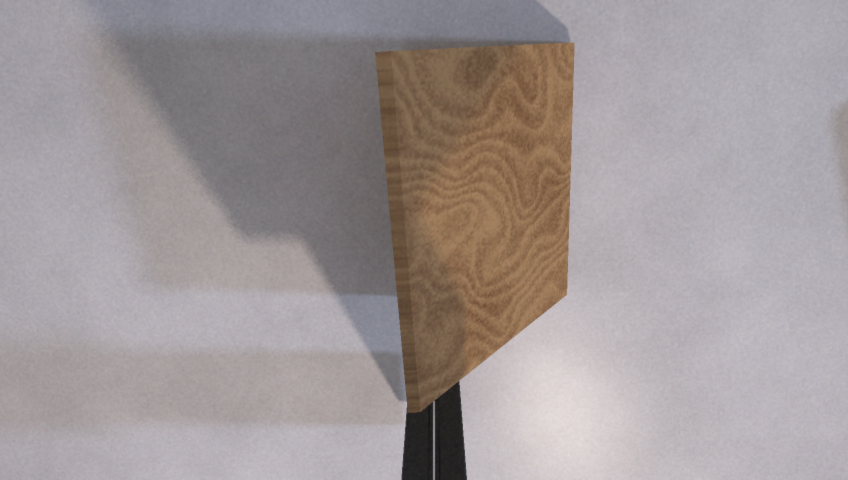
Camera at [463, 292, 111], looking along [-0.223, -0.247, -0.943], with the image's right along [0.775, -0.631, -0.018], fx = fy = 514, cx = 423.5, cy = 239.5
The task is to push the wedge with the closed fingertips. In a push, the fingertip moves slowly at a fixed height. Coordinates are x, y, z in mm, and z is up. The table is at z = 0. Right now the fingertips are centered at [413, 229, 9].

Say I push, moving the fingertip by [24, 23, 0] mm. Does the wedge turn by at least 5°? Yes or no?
No
